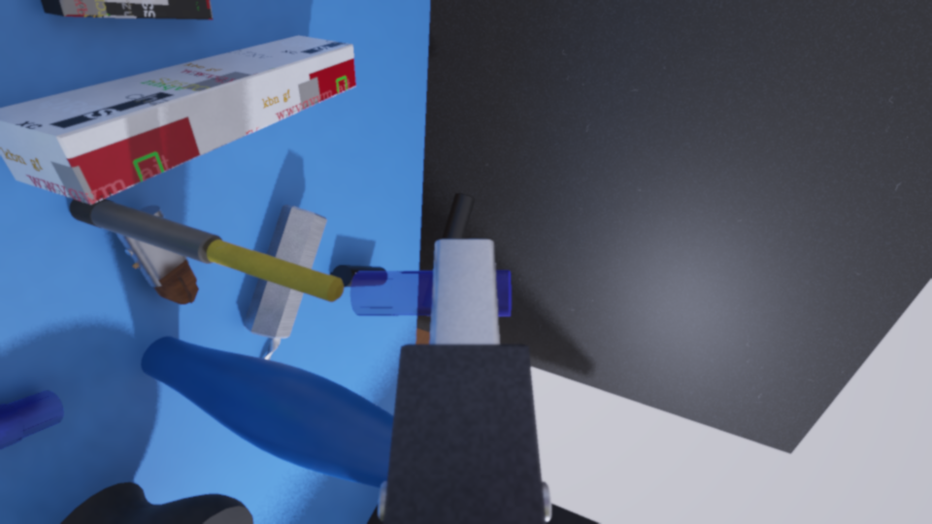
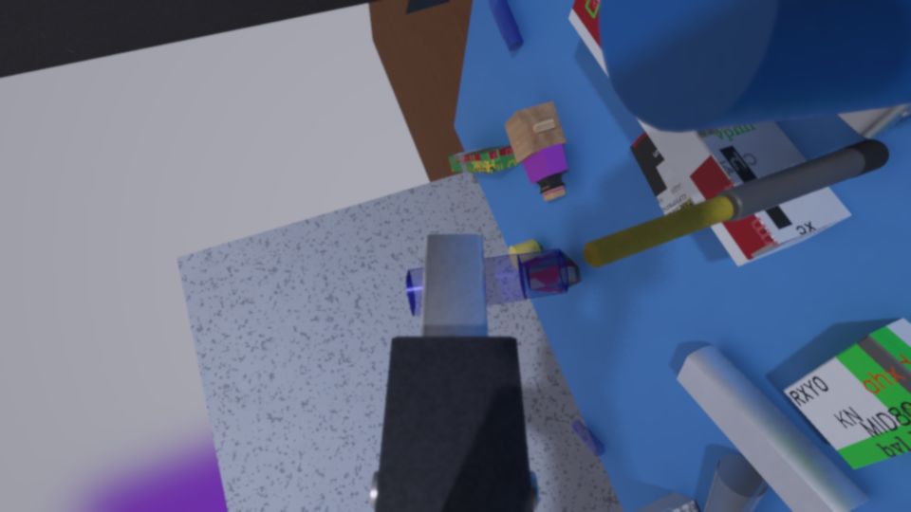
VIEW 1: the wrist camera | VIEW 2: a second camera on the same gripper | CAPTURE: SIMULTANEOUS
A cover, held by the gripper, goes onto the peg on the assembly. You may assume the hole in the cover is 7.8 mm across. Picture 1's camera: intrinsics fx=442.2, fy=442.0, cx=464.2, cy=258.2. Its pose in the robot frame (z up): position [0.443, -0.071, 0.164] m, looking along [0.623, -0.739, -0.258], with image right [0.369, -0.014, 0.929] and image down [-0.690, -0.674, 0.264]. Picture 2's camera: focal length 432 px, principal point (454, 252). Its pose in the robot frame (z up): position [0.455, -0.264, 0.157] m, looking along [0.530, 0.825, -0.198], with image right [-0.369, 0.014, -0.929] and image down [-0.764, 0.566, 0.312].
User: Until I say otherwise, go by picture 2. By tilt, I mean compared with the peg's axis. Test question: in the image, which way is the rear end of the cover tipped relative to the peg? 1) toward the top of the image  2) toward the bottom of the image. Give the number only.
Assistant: 1
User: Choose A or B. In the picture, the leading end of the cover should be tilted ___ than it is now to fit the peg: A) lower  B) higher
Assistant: B
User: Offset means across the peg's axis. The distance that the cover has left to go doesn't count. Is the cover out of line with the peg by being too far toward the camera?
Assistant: No
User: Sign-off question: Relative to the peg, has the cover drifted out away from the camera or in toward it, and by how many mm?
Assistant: Out away from the camera, 2.2 mm
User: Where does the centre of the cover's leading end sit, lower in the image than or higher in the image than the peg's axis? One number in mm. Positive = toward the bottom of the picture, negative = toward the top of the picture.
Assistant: 1.2
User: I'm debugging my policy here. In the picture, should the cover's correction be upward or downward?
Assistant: Upward
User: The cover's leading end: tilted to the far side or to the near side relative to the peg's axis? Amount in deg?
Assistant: 13 deg to the near side
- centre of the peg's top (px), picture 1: (339, 291)
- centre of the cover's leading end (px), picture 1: (358, 293)
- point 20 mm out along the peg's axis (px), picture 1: (403, 312)
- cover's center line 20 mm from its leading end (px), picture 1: (430, 293)
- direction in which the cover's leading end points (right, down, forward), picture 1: [-0.99, 0.01, 0.15]
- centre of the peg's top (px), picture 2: (587, 256)
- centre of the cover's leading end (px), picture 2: (563, 270)
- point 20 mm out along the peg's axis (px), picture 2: (519, 281)
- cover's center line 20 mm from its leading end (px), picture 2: (488, 281)
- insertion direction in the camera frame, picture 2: [0.93, -0.31, 0.20]
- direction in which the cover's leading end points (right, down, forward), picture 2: [0.99, -0.15, -0.05]
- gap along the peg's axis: 6.8 mm
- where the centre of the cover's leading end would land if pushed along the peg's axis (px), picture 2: (585, 262)
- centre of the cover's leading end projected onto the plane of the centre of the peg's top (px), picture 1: (337, 286)
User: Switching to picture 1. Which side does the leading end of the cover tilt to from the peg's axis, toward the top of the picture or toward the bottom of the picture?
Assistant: down
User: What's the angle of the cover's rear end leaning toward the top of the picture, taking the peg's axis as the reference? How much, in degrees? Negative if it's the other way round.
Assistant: 17
